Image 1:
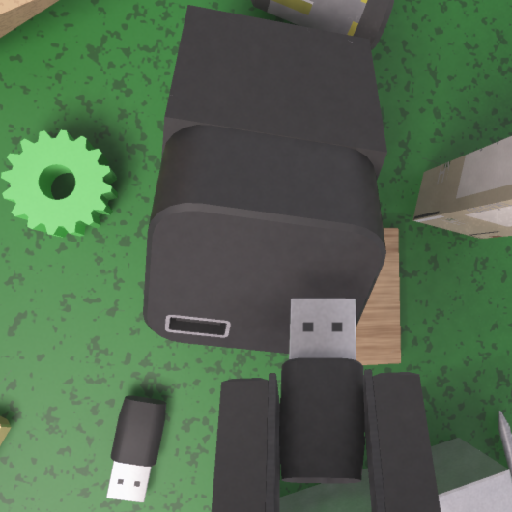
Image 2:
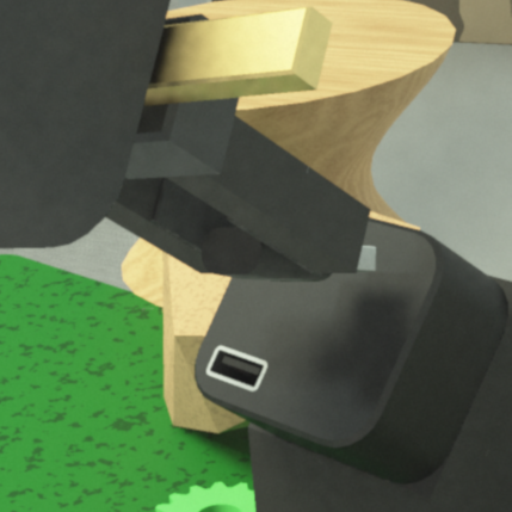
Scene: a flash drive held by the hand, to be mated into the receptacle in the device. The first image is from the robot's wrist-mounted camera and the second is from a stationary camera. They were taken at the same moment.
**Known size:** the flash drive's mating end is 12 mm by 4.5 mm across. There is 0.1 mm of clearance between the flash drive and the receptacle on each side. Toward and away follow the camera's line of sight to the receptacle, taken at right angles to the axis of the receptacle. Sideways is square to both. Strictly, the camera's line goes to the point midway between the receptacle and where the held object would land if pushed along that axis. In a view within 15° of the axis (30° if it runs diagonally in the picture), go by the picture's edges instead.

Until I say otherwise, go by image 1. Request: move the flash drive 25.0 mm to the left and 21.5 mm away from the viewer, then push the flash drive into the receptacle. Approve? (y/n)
No. Swing the flash drive's tail end 18.6° toward the viewer, pivoting on its tip. Roll it 13.9° clockwise, as seen from its tail end. Then make that move, and guide it straight in.
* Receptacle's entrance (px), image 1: [197, 326]
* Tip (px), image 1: [323, 301]
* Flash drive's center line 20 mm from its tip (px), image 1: [322, 408]
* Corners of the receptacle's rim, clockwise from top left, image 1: [169, 316], [227, 322], [224, 335], [168, 329]
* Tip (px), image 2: [349, 259]
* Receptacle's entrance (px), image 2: [236, 368]
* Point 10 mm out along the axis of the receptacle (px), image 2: [205, 351]
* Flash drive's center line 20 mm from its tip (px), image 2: [277, 254]
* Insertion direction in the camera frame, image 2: [0.70, 0.34, 0.63]
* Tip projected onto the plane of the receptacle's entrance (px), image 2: [377, 278]
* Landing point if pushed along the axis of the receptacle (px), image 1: [321, 264]
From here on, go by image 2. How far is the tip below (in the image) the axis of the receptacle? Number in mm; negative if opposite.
-28.0
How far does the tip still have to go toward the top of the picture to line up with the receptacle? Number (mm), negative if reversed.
-28.0
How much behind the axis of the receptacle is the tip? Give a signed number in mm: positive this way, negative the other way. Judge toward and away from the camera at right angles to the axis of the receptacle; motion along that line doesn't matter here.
-17.4
